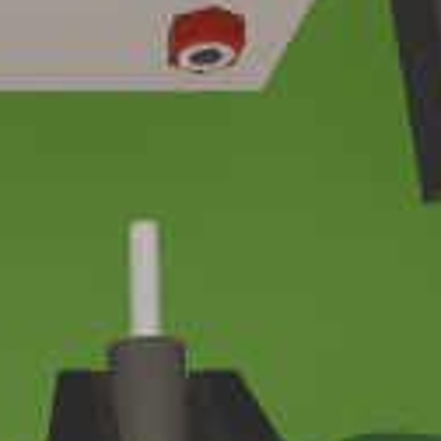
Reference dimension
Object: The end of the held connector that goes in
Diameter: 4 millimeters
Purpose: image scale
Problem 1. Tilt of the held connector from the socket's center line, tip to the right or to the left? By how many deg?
0°
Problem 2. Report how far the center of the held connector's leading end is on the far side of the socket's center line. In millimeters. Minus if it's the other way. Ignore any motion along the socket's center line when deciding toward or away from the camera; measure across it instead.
2.9
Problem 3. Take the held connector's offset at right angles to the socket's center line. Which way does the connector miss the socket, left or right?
left
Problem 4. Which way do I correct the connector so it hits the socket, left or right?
right
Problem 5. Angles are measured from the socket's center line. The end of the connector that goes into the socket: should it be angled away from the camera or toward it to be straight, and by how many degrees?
Toward the camera, 5°
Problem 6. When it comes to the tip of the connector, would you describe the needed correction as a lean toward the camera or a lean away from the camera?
Toward
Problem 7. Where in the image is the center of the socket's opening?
(205, 56)
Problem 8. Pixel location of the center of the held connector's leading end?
(143, 223)
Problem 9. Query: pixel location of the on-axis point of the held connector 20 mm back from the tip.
(146, 361)
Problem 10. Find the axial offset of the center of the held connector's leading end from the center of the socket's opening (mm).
22.3
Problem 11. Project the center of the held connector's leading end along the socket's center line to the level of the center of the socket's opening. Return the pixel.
(140, 71)
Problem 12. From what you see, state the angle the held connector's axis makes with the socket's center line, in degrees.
5
